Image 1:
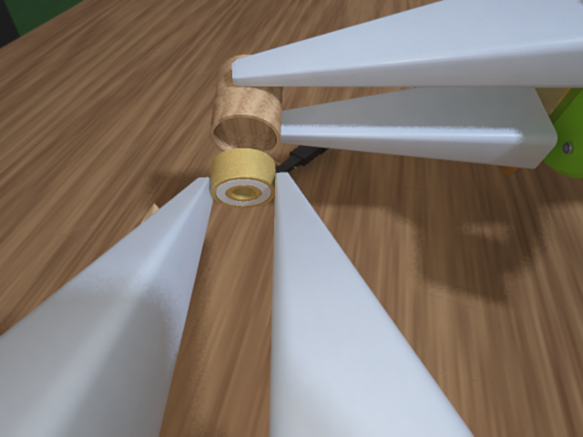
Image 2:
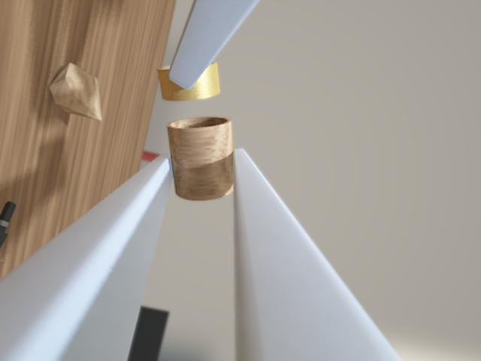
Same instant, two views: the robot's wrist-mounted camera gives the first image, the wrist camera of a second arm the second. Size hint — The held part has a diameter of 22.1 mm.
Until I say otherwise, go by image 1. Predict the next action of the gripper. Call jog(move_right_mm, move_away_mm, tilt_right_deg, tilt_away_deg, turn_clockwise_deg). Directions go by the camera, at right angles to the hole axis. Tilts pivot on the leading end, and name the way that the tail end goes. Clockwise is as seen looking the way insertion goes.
jog(-0.2, -2.0, -5, -1, 0)
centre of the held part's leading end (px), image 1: (243, 166)
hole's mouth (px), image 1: (245, 138)
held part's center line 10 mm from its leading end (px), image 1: (243, 191)
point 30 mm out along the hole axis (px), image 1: (238, 213)
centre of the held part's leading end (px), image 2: (191, 94)
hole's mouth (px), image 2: (199, 122)
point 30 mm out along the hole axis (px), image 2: (191, 40)
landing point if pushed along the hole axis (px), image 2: (194, 122)
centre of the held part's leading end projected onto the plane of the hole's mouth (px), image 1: (245, 141)
